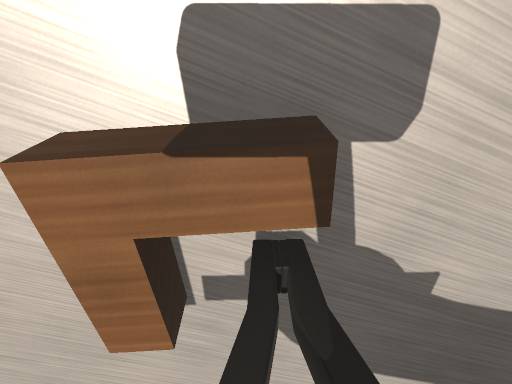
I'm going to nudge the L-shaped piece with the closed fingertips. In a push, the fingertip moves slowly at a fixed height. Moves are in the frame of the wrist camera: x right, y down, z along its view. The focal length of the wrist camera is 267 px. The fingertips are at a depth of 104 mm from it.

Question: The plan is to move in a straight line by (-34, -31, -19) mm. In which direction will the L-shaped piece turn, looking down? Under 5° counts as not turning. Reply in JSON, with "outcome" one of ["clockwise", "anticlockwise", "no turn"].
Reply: {"outcome": "anticlockwise"}

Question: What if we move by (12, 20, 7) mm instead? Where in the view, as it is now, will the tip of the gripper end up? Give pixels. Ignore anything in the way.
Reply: (304, 295)

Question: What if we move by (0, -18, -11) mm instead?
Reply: (280, 207)

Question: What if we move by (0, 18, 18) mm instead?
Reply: (274, 283)
